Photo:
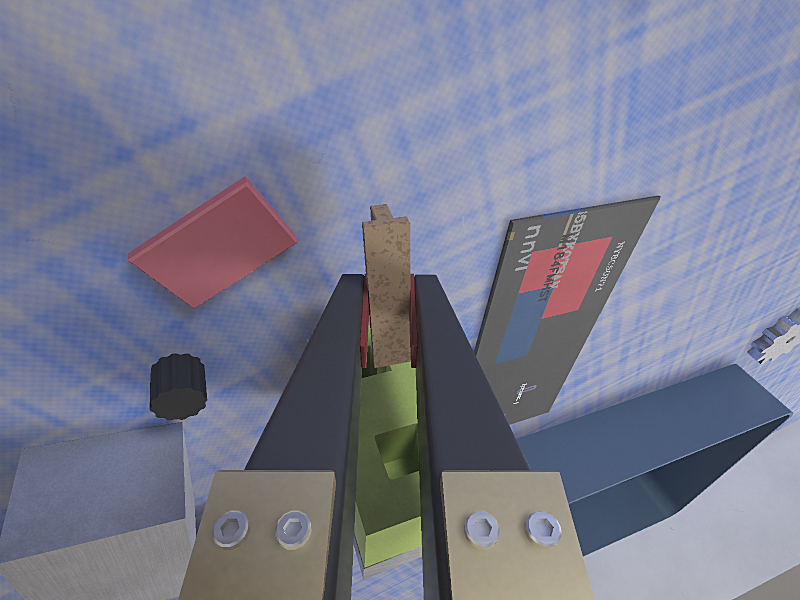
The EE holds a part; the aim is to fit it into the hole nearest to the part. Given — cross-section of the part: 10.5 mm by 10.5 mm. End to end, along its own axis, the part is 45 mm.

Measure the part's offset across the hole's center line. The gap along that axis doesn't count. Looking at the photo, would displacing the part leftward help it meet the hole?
Yes

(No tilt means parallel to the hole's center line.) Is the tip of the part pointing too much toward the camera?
Yes

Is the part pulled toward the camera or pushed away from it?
pulled

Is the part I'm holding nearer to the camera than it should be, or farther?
It's nearer than it should be.

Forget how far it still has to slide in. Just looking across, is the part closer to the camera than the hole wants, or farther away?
closer

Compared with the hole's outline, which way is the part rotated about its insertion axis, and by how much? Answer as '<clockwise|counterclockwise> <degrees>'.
clockwise 8

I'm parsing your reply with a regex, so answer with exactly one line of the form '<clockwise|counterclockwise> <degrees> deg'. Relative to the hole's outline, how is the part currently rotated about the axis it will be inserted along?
clockwise 8 deg

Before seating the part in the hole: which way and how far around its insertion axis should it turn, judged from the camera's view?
counterclockwise 8°

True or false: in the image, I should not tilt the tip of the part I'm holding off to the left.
False

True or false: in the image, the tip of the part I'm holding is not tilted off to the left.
True
